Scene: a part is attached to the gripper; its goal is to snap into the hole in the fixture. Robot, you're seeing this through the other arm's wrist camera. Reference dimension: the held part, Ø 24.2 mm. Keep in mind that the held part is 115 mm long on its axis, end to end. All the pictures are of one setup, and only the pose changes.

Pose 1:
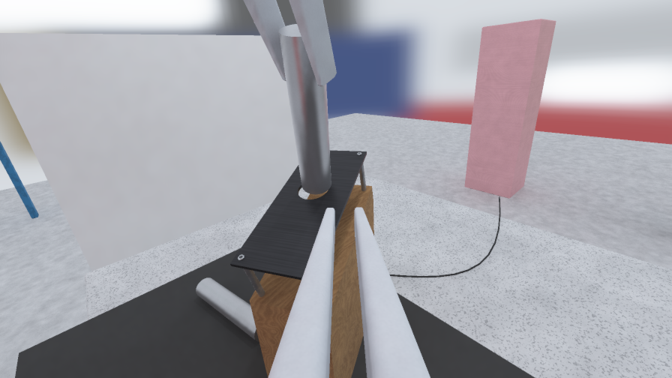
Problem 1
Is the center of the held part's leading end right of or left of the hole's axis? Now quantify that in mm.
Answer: 3.7 mm right
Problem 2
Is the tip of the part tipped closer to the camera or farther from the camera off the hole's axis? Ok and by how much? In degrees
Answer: 7.6° farther
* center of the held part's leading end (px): (316, 183)

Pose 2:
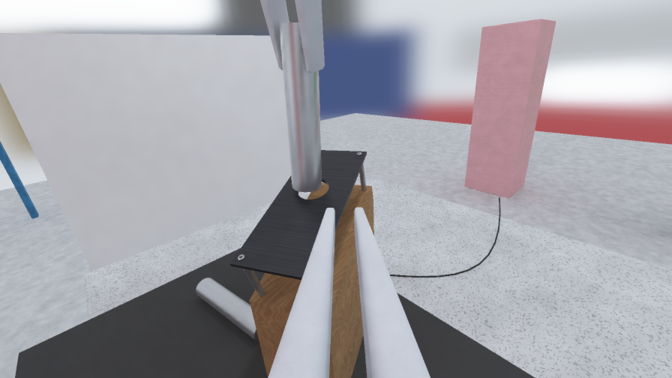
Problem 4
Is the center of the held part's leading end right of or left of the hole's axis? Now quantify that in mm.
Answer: 4.0 mm left
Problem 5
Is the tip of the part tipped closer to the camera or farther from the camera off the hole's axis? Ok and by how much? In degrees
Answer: 8.8° closer
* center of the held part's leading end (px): (307, 185)

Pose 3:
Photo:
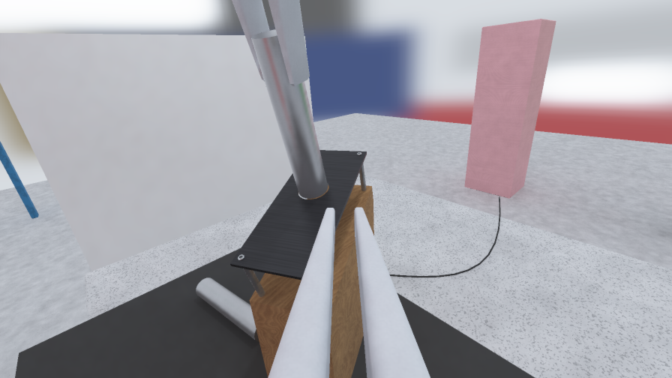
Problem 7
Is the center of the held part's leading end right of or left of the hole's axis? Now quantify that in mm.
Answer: 0.0 mm
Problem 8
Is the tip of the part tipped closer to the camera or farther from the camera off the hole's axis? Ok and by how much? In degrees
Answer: 0.0°
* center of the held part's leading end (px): (313, 188)

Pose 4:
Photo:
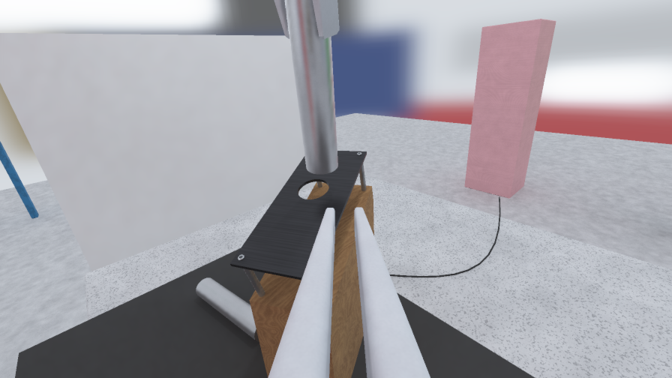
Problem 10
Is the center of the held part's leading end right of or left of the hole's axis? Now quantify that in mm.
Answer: 11.1 mm right
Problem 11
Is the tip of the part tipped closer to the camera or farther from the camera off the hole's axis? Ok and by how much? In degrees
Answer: 1.8° closer
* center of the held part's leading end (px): (322, 165)

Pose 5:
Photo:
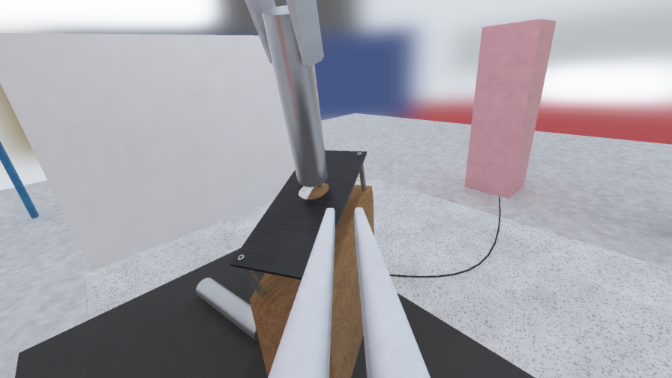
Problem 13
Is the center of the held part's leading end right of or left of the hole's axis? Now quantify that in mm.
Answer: 1.8 mm right
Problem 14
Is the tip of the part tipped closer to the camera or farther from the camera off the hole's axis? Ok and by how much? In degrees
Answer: 5.1° farther
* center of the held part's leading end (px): (312, 176)
